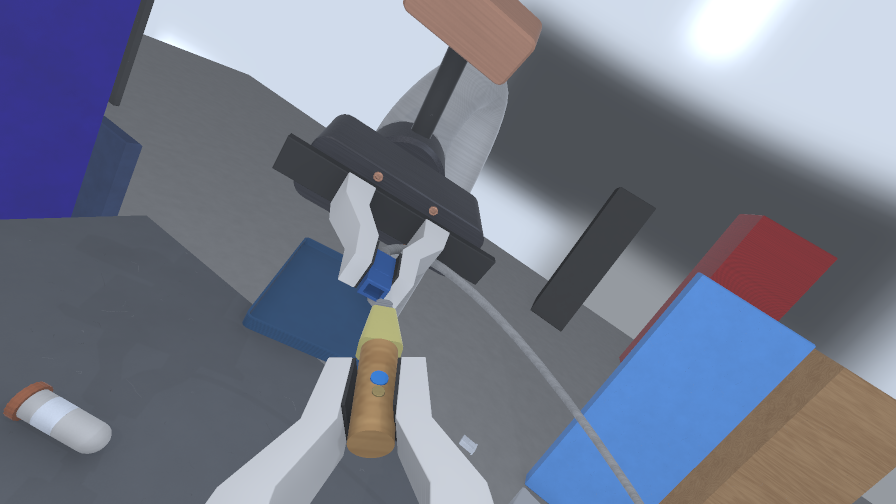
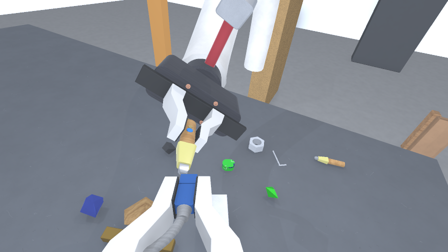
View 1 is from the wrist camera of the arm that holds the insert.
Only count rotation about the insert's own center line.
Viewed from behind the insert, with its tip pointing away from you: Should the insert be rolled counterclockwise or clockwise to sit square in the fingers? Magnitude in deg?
Counterclockwise, 15 deg

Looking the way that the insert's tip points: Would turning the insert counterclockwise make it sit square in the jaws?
Yes

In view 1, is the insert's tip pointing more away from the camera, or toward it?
Away

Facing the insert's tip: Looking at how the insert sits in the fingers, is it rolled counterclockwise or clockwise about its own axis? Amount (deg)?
Counterclockwise, 15 deg
